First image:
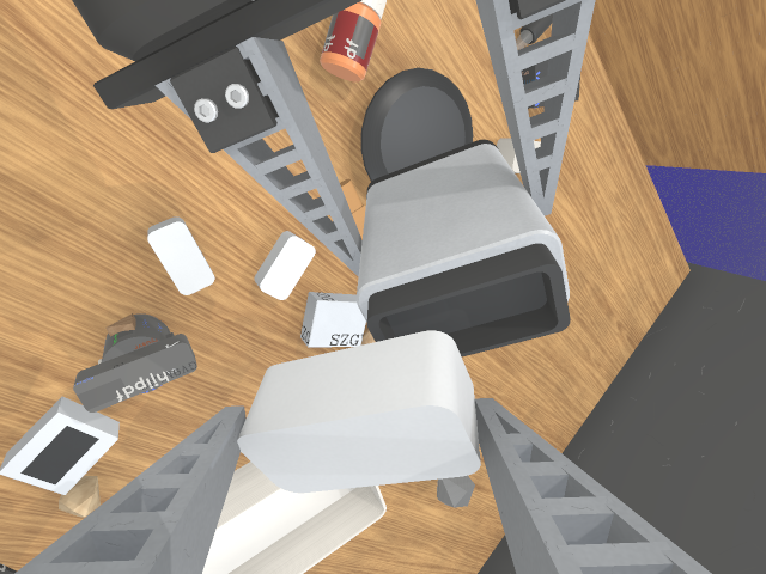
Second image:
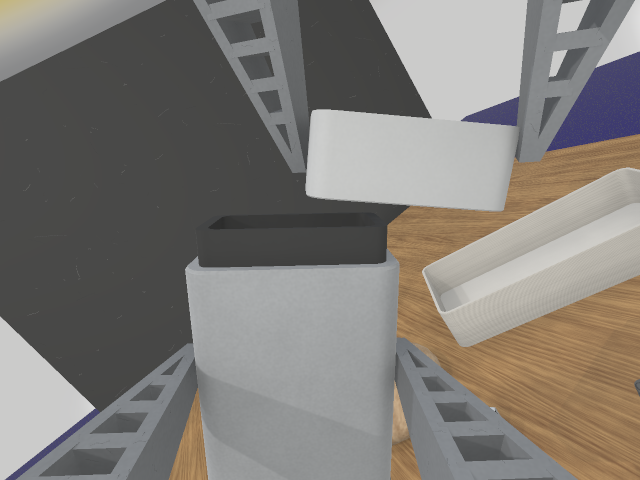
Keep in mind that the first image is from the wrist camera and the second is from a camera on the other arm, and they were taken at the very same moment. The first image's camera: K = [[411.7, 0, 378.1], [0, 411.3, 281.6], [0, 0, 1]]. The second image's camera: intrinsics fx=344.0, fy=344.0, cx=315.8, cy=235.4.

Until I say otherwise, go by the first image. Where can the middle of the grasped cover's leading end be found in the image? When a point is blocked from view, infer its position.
(366, 381)

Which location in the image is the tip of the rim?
(467, 323)

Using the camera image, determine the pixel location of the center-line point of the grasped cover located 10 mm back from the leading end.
(360, 419)

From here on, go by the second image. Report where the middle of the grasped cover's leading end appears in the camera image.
(397, 198)

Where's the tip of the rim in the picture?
(293, 220)

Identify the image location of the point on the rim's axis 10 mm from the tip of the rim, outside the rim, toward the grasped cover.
(291, 177)

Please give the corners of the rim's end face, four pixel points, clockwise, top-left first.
(191, 230), (215, 215), (373, 212), (390, 226)

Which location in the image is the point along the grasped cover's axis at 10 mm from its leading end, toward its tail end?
(402, 157)

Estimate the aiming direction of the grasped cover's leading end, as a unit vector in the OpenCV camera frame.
[-0.08, 0.97, 0.23]

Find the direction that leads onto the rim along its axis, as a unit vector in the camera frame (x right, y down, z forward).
[0.02, 0.97, 0.23]

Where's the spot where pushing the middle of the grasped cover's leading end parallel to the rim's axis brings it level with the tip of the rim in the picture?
(396, 214)

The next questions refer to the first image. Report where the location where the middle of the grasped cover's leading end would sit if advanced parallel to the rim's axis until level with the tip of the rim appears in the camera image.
(367, 369)

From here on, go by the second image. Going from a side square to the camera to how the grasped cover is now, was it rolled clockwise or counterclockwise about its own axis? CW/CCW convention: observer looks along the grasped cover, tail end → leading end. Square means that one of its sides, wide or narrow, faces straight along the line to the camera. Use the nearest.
counterclockwise

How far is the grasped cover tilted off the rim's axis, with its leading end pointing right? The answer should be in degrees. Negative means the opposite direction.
-5

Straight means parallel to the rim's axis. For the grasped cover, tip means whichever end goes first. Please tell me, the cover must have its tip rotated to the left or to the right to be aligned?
To the right.

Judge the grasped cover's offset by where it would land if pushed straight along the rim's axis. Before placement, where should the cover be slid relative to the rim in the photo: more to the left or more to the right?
It should be slid more to the left.

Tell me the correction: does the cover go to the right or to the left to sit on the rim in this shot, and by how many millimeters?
To the left, 24.8 millimeters

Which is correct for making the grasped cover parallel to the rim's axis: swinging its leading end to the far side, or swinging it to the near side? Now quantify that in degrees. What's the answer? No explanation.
1° to the far side

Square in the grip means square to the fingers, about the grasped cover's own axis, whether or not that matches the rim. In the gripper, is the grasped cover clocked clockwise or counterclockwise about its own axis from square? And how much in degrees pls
22° counterclockwise

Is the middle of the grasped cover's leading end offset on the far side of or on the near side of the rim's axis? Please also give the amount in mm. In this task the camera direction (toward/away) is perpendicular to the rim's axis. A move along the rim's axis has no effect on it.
8.3 mm to the far side

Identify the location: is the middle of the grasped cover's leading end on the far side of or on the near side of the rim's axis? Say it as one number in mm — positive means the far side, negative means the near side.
+8.3
